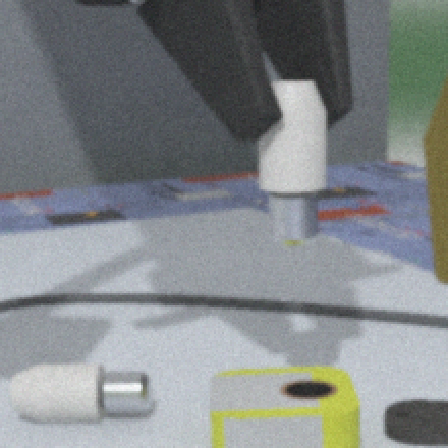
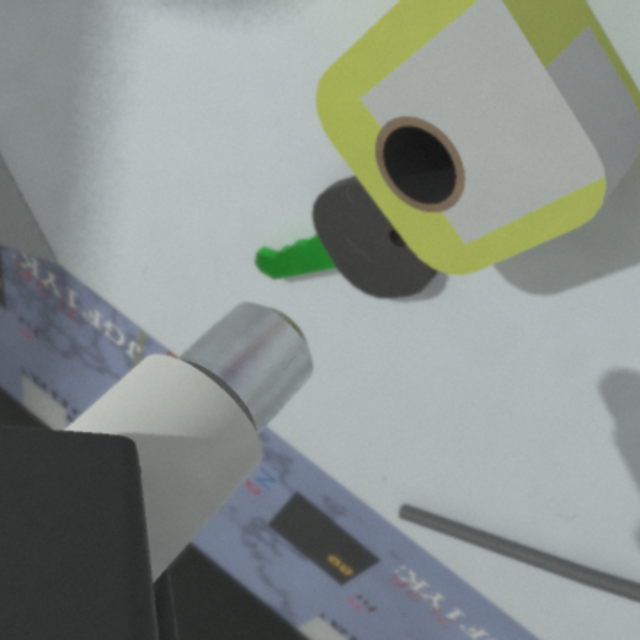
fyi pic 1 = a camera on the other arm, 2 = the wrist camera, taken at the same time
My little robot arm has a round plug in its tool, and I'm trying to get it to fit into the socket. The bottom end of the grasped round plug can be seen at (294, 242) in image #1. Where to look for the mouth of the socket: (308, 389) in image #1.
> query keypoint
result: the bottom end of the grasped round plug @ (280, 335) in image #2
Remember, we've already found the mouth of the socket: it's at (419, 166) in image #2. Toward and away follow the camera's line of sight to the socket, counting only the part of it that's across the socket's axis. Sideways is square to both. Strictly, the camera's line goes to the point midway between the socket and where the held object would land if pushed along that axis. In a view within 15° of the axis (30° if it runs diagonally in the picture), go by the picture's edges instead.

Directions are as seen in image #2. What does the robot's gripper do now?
Move the round plug 3.0 mm up in the image and 2.6 mm away from the camera. Then slide it straight in.
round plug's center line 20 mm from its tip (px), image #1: (292, 162)
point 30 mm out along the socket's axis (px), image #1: (307, 278)
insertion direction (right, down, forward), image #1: [0.03, 0.94, 0.33]
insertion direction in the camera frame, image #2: [0.52, -0.65, 0.56]
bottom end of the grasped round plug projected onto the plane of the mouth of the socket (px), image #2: (442, 172)
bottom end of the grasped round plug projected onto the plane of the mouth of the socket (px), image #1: (296, 386)
